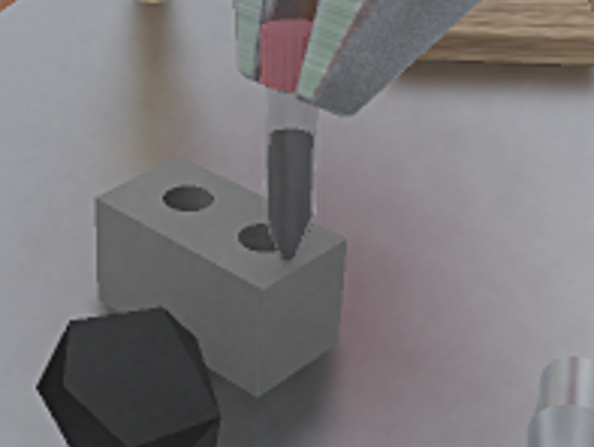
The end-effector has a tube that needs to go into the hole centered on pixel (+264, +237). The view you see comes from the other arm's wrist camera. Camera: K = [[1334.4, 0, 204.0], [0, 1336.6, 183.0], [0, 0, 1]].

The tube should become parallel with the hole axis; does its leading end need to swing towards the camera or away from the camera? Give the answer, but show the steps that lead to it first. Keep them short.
If it were straight, the tube would be seen about 56° from end-on
It's seen about 65° from end-on
Its rear end leans 65 - 56 = 9° away from the camera, so its leading end points towards the camera
Answer: away
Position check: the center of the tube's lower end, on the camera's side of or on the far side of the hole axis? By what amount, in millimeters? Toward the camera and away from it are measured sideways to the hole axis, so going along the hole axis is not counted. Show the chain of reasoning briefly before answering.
Leading end at (287, 262), hole at (264, 237)
Gap along the axis ≈ 0.3 mm
Pushed straight in, it lands at (287, 263)
Its miss has a component of 24.5 px towards the camera
Scale that way ≈ 2.88 px/mm
Offset = 24.5 / 2.88 = 8.5 mm
Answer: 8.5 mm to the camera's side
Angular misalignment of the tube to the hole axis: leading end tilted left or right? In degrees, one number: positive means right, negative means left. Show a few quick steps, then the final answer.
Leading end at (287, 262)
30 mm back along its center line: (291, 110)
If it were straight, that would be at (296, 120)
The difference has a component of 4.7 px left
At about 5.64 px/mm, that's 4.7 / 5.64 = 0.8 mm
Its rear end leans asin(0.8 / 30) = 2° that way, so its leading end points right
Answer: 2
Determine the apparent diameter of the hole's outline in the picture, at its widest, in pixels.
53
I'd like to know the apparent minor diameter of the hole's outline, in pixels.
28
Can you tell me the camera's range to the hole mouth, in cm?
25.9 cm
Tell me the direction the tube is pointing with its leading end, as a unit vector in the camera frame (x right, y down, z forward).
[0.00, 0.93, 0.37]
